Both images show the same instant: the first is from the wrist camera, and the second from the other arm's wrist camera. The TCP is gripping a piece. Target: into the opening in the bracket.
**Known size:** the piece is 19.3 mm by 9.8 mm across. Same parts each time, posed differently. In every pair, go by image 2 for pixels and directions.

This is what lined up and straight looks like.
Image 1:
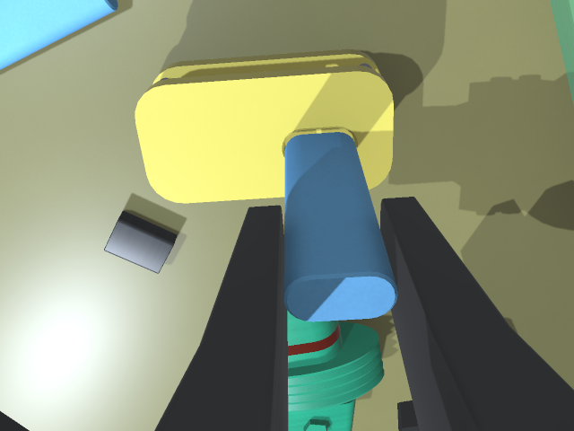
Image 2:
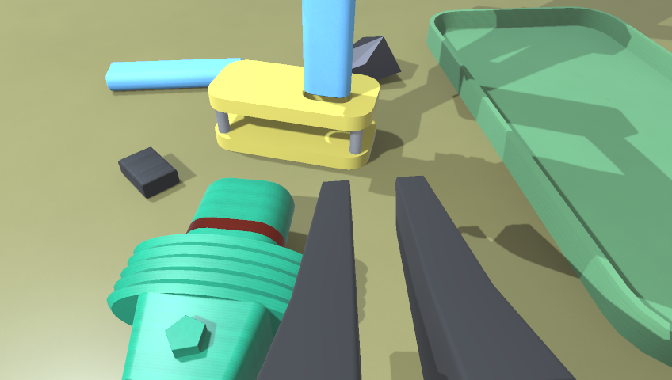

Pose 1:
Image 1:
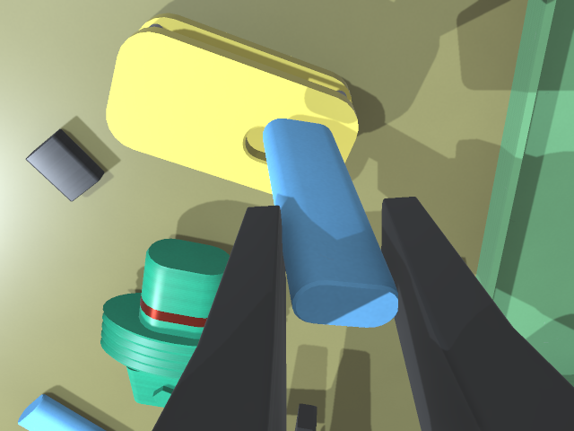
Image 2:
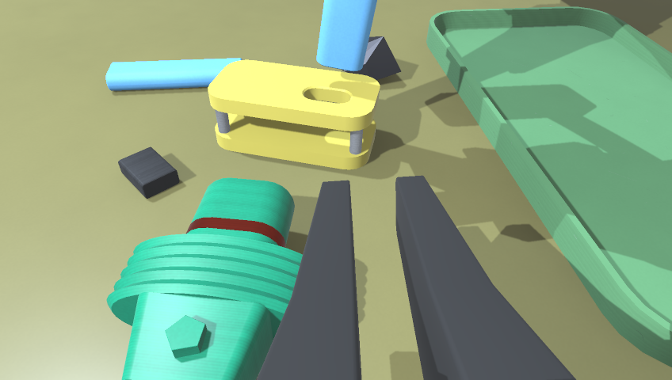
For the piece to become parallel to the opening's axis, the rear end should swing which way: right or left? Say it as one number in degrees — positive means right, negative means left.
-7

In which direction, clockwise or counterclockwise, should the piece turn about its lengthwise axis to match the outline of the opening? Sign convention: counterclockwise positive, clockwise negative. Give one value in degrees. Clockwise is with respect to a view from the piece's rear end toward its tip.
-8

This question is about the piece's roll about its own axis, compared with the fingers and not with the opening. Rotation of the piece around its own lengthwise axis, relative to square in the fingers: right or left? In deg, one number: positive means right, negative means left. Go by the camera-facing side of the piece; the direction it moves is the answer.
-16
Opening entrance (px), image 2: (327, 94)
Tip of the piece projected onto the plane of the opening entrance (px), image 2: (338, 84)
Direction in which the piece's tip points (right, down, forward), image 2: [-0.15, 0.70, 0.69]

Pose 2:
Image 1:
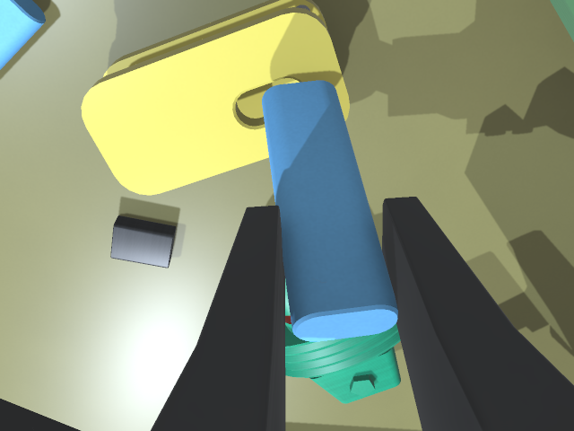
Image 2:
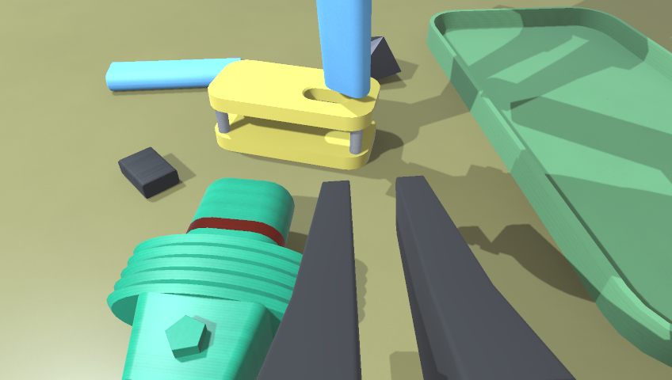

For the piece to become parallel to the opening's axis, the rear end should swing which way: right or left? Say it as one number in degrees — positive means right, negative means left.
4

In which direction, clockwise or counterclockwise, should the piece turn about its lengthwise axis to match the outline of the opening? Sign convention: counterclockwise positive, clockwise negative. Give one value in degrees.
15

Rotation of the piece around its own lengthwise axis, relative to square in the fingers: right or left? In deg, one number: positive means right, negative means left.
-1
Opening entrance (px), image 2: (327, 94)
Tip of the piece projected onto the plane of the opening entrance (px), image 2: (346, 96)
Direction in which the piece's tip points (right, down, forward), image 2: [0.05, 0.50, 0.86]

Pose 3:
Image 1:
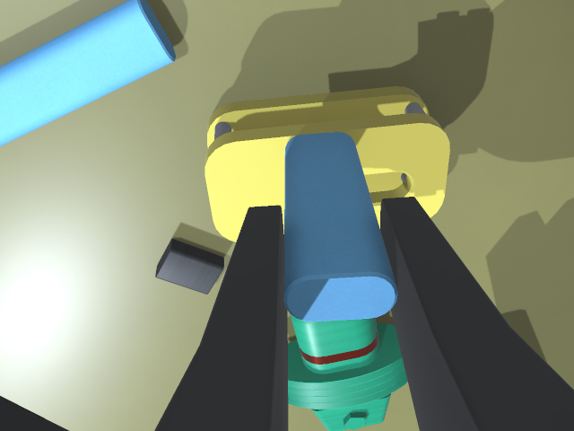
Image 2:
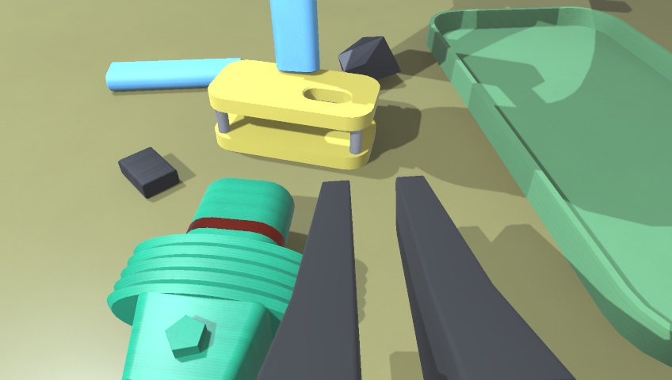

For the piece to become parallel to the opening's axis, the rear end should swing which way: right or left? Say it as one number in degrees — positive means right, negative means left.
3

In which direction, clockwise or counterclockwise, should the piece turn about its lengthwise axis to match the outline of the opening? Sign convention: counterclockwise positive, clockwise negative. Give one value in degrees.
0

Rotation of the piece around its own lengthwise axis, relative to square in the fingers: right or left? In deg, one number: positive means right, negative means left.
0
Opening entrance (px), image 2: (327, 94)
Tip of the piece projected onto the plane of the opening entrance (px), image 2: (298, 71)
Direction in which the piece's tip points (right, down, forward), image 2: [0.03, 0.82, 0.57]

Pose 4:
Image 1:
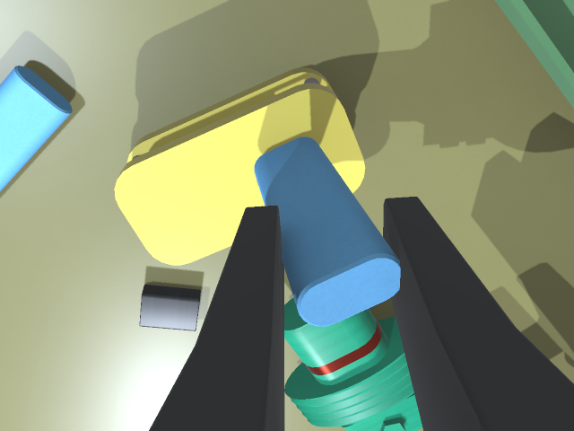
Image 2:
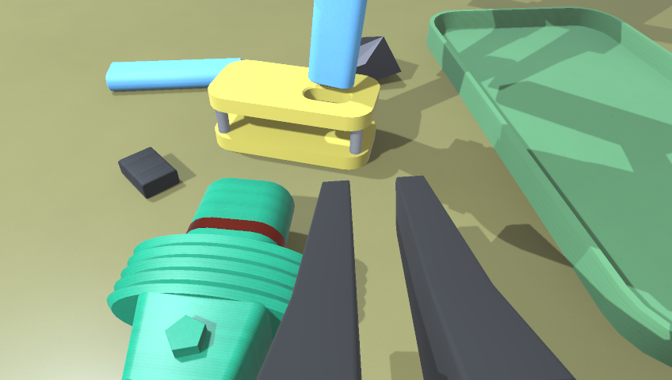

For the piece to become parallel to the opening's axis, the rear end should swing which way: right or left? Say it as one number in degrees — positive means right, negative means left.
-5

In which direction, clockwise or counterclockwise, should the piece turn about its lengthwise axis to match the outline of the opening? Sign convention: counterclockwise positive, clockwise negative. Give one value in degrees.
0

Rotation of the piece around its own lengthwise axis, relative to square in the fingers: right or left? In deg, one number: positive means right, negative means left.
19
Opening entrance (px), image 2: (327, 94)
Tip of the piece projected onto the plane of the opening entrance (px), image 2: (330, 88)
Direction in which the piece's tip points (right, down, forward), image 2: [-0.11, 0.72, 0.68]

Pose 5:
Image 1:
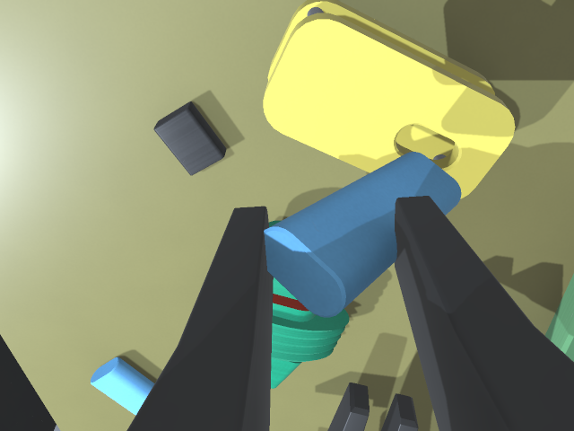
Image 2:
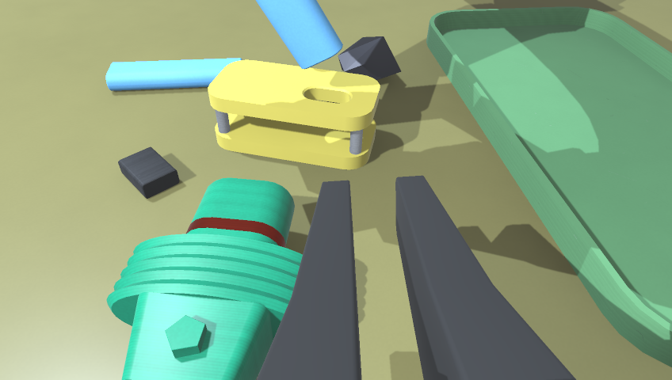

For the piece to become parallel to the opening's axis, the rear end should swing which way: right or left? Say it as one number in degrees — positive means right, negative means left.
32

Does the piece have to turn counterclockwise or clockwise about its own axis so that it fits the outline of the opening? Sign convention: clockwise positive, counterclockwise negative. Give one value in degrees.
-2
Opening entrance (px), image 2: (327, 94)
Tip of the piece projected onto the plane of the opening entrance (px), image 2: (322, 96)
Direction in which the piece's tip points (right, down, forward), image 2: [0.52, 0.69, 0.51]
